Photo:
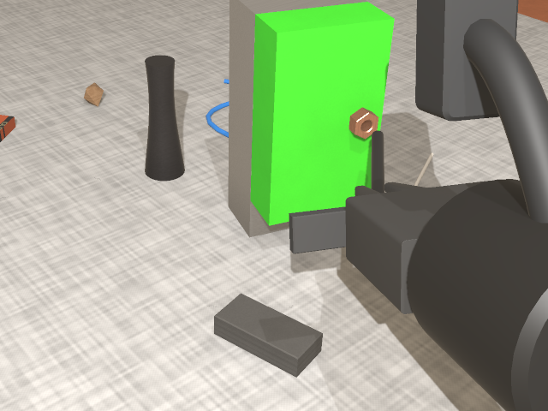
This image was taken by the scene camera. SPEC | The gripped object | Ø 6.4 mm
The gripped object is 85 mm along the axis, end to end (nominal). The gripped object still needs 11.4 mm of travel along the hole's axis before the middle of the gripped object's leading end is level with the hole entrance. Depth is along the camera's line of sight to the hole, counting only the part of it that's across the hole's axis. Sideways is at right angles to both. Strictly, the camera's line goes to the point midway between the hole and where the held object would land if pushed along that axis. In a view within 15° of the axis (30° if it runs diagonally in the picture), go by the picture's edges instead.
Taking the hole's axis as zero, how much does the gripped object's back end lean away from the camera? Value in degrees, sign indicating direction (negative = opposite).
-21
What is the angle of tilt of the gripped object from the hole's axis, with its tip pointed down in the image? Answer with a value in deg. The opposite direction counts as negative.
-21
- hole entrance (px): (367, 126)
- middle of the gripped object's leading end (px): (377, 135)
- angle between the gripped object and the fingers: 28°
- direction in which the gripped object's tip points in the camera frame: [0.11, -0.57, 0.82]
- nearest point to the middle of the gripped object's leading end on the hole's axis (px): (377, 135)
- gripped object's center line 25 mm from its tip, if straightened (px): (402, 157)
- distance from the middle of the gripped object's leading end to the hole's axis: 0.1 mm
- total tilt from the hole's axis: 30°
